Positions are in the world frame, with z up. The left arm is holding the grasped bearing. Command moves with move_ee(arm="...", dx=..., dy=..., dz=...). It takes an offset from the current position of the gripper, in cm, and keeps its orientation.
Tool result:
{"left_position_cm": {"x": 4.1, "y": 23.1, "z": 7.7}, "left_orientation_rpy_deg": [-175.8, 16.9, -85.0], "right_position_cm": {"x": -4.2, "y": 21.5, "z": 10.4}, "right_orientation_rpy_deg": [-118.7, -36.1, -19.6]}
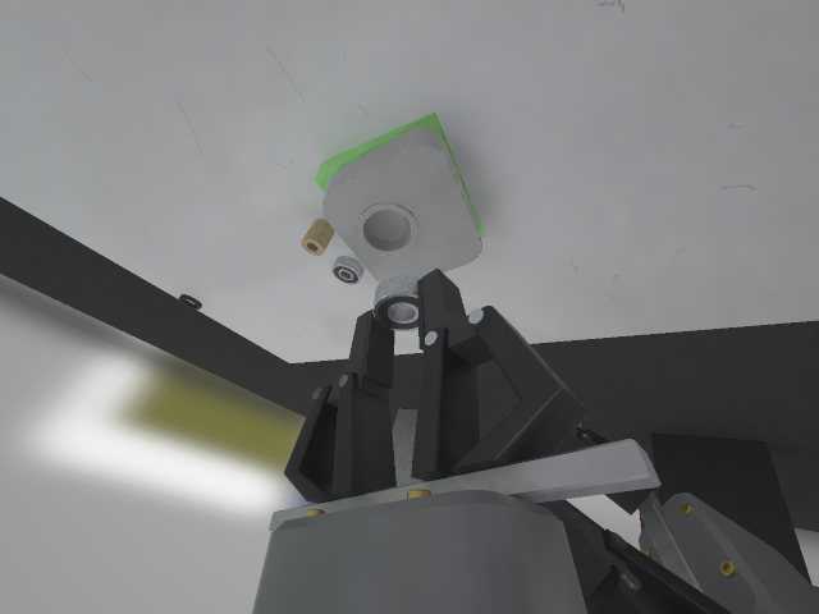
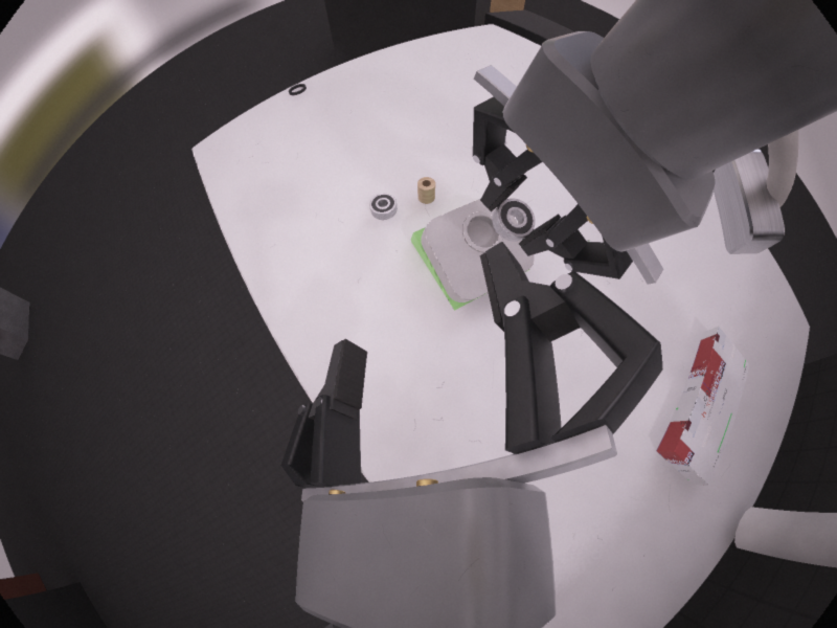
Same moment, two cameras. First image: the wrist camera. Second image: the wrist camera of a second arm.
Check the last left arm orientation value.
[-175.8, 16.9, -85.0]
